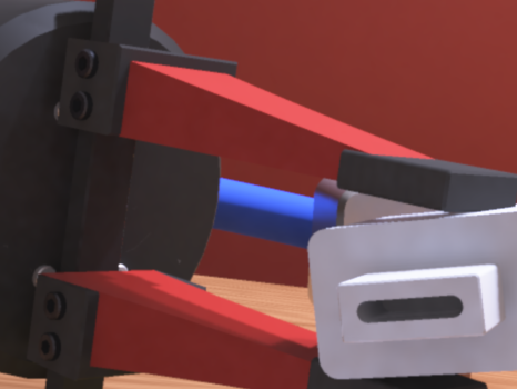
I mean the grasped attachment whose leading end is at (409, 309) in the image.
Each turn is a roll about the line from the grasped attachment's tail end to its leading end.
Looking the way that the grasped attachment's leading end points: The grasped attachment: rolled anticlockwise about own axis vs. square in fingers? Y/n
no
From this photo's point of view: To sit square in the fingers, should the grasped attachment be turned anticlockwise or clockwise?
clockwise
